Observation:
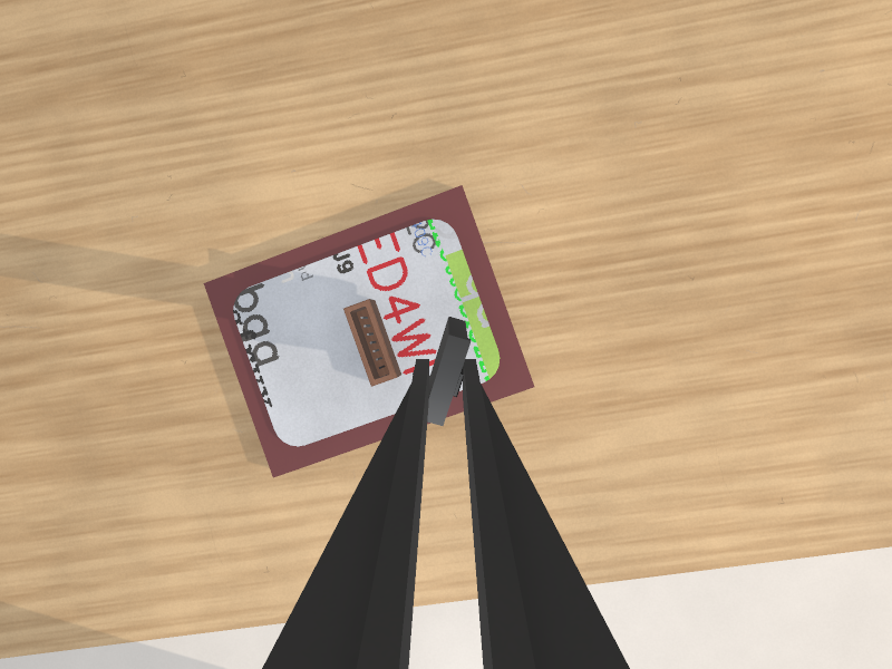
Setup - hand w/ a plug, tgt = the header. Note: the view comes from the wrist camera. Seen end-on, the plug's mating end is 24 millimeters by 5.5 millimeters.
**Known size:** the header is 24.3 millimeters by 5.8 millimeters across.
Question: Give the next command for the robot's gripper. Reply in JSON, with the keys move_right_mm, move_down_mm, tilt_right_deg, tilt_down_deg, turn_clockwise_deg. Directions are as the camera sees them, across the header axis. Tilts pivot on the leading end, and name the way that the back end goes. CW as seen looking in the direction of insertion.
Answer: {"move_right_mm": -26.3, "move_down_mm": -3.0, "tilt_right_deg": -4, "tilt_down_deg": -15, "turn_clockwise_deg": -37}

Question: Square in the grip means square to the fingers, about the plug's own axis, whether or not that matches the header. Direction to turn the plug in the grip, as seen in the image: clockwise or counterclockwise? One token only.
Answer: counterclockwise
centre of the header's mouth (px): (369, 342)
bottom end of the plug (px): (445, 354)
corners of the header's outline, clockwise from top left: (349, 311), (365, 305), (390, 374), (374, 380)
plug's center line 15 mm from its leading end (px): (445, 371)
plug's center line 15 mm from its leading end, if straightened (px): (442, 357)
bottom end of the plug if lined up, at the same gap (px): (361, 344)
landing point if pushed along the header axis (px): (448, 352)
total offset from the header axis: 26.5 mm
